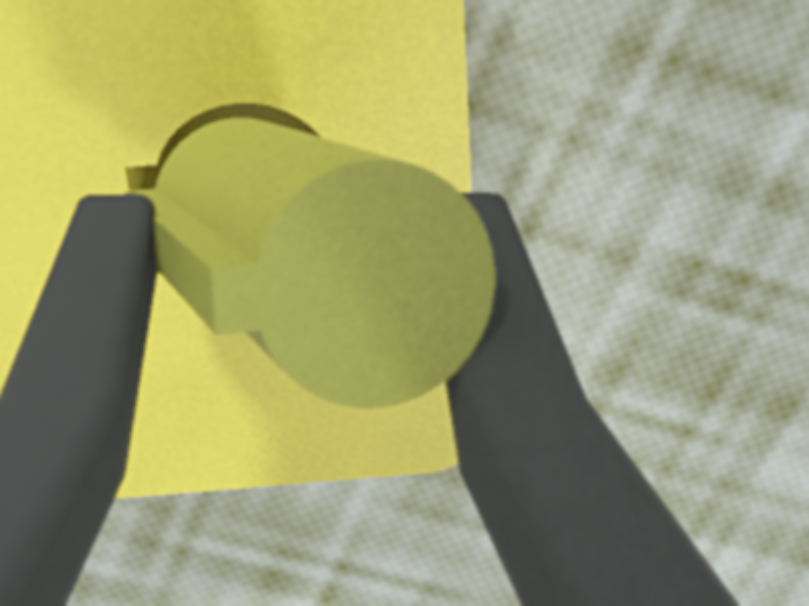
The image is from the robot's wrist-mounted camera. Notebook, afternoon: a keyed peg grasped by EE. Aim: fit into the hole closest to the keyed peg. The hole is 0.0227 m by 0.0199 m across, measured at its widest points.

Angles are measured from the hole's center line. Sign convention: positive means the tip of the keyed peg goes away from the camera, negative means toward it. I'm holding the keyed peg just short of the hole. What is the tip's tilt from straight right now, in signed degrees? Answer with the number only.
24

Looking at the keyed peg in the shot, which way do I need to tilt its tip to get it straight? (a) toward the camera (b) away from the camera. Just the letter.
a

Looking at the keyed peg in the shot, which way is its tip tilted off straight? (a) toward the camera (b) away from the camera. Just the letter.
b

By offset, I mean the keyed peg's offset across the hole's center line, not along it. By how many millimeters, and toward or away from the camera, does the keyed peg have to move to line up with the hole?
3.3 mm away from the camera.

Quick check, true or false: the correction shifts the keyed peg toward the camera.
False

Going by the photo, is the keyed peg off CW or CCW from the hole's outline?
It's off 5° CW.

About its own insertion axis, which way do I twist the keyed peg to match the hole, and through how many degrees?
Counterclockwise, through 5 degrees.

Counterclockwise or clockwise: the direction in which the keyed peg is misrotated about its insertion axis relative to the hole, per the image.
clockwise

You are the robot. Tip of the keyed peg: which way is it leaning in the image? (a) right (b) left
b
